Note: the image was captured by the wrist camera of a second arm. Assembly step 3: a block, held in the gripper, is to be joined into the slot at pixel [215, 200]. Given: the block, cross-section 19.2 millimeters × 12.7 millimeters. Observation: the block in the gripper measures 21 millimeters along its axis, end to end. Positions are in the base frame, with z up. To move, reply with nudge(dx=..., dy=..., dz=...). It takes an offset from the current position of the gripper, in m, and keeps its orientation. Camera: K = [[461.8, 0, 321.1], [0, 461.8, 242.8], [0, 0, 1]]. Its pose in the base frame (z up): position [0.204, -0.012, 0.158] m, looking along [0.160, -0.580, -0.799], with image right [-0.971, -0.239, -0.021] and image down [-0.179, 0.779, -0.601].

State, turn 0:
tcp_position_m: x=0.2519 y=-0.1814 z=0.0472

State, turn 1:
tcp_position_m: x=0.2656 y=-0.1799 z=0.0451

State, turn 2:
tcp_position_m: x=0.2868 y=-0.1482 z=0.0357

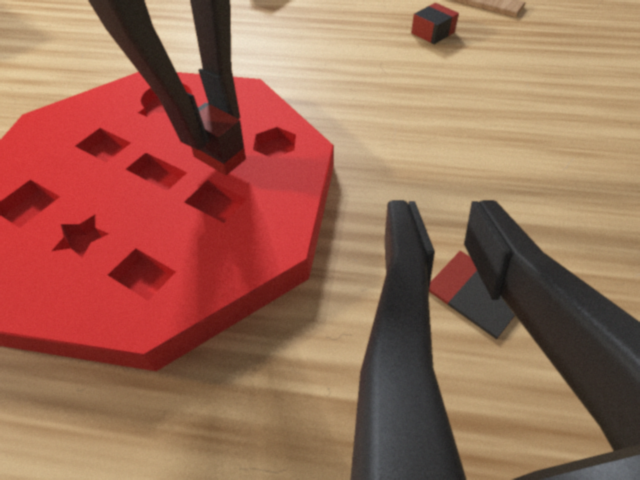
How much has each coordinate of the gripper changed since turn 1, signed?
x=0.0212 y=0.0317 z=-0.0094
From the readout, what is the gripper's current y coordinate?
-0.1482
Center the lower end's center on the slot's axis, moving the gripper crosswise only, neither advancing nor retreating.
nudge(dx=-0.0038, dy=0.0184, dz=0.0000)
